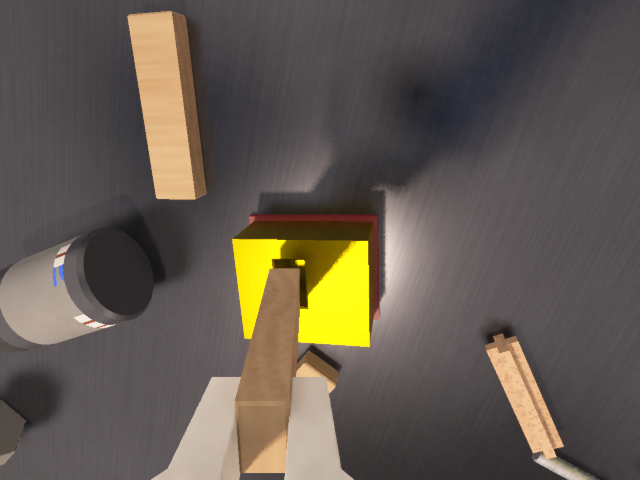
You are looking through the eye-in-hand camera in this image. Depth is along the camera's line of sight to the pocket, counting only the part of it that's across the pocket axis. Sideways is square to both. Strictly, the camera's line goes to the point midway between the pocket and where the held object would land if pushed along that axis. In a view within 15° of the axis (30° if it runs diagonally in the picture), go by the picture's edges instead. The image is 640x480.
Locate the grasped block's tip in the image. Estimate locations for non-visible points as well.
[285, 291]
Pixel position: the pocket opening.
[290, 284]
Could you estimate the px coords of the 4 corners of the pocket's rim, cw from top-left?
[273, 260], [303, 260], [306, 307], [277, 306]
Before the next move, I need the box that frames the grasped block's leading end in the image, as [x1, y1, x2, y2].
[271, 269, 298, 312]
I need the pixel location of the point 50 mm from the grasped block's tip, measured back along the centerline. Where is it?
[273, 366]
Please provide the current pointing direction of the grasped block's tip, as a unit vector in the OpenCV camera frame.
[0.00, -0.32, 0.95]
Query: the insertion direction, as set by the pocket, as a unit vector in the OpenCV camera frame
[0.21, -0.33, 0.92]
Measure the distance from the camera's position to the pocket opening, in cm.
17.5 cm
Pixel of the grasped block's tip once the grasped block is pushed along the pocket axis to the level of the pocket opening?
[290, 281]
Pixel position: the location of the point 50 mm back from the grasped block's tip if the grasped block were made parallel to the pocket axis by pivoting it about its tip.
[238, 367]
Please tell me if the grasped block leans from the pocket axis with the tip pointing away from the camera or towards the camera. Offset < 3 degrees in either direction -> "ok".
away
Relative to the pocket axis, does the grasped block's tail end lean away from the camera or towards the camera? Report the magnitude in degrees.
towards, 7 degrees
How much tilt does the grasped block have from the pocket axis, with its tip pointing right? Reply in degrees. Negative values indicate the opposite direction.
-10
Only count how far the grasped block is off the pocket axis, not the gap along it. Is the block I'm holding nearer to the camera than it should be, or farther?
It's nearer than it should be.
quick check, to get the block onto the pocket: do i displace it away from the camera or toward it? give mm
away from the camera, 1.2 mm
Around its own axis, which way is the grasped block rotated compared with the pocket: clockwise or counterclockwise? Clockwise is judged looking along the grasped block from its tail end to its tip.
clockwise
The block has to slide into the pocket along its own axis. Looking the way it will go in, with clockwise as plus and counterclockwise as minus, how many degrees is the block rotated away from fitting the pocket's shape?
+3°
